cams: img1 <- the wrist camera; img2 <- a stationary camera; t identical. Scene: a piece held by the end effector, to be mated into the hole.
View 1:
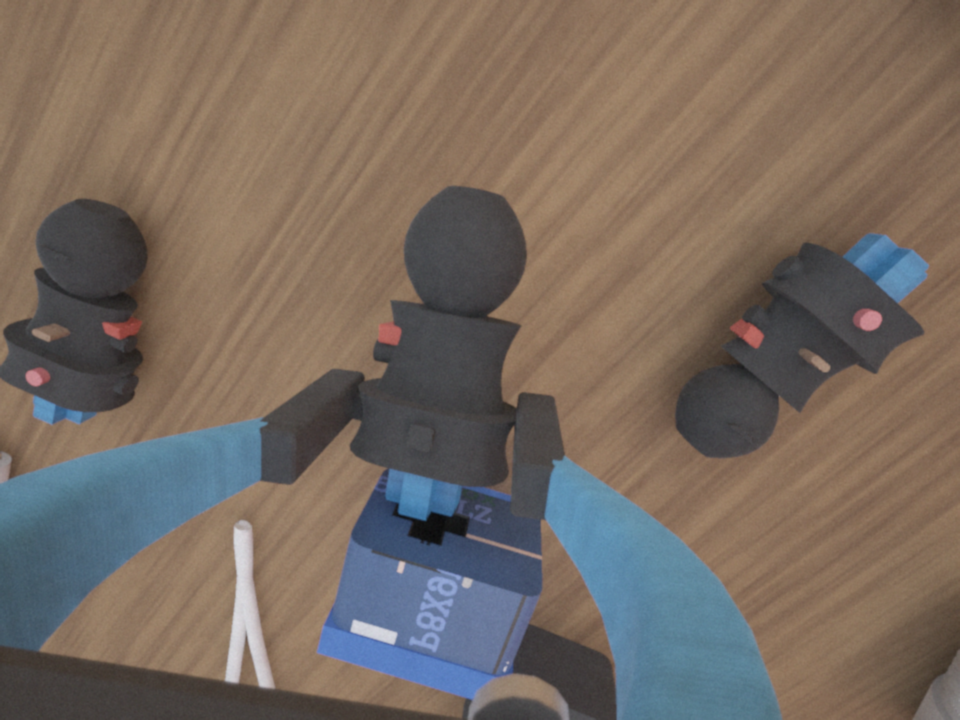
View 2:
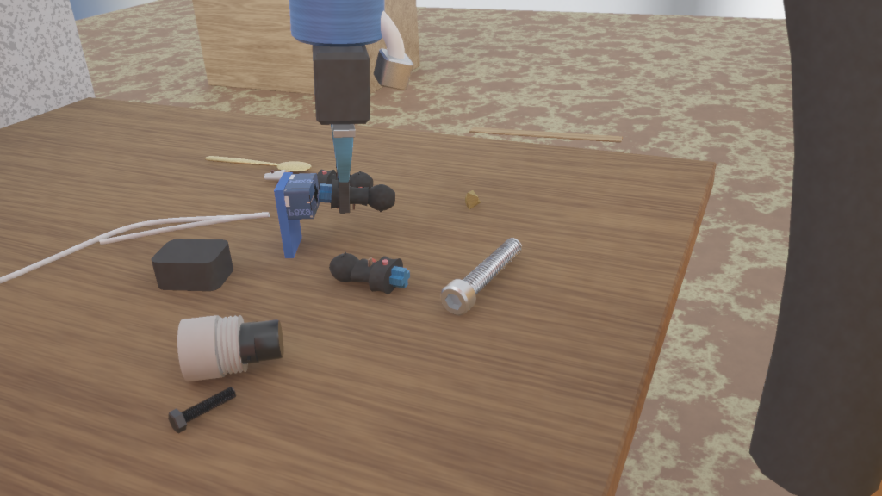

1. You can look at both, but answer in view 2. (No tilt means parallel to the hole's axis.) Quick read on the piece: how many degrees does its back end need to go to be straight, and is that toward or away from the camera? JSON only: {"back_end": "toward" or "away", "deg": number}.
{"back_end": "toward", "deg": 9.6}
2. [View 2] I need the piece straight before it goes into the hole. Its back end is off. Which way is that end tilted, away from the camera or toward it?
Away from the camera.
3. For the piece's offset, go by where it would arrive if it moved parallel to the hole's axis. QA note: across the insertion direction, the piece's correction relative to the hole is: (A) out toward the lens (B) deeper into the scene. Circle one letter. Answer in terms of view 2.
A
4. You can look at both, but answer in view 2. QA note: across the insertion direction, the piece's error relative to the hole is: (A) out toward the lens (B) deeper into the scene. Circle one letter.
B
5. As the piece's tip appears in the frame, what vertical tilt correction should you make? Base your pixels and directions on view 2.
Tip tilted down
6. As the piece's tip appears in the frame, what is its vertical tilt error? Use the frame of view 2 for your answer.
Tip tilted up
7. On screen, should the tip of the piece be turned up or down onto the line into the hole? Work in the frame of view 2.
down
